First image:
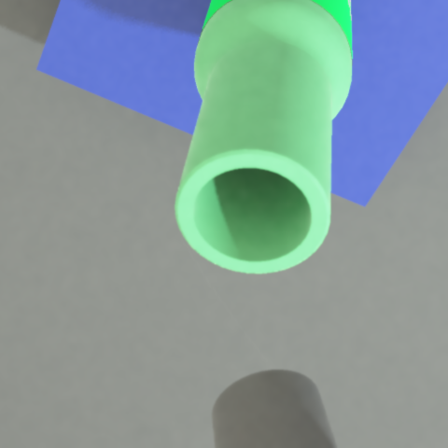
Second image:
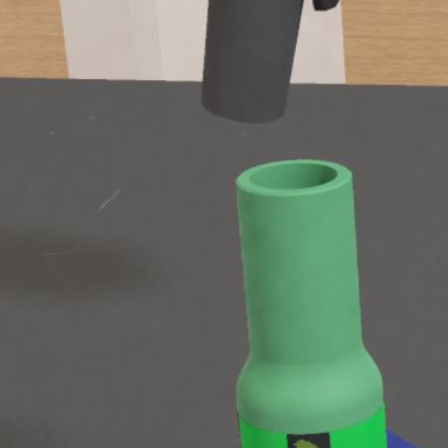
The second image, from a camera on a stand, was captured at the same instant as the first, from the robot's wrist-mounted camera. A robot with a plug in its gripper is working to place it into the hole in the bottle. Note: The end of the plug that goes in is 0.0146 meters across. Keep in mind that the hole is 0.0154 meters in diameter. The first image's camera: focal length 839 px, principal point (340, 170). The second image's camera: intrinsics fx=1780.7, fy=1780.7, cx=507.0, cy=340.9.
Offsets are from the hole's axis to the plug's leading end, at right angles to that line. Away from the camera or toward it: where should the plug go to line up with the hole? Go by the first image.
Toward it
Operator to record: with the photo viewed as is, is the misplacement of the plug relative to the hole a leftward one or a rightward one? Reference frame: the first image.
Rightward
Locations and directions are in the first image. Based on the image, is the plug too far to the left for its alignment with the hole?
No
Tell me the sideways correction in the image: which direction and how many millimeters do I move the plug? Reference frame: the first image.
Left, 5 mm
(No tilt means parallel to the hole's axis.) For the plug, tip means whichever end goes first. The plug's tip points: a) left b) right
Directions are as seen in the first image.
a
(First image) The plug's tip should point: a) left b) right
b
